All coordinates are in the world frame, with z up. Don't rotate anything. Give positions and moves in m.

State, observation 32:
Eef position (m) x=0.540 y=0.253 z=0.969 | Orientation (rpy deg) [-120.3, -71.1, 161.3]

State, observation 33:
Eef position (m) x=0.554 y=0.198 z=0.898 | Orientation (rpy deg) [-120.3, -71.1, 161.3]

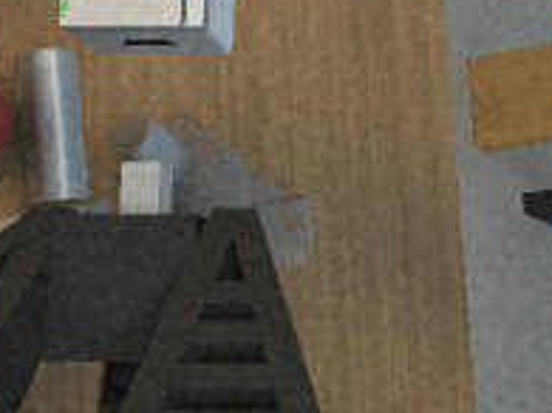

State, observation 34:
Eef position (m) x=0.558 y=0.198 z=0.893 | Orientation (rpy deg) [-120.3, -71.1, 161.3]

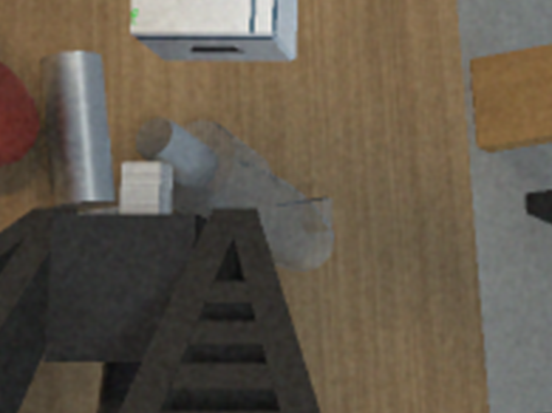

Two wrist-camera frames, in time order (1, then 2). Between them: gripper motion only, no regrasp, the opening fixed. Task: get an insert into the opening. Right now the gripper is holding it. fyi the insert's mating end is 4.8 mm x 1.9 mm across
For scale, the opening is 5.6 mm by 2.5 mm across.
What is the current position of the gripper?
x=0.558 y=0.198 z=0.893
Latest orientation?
[-120.3, -71.1, 161.3]
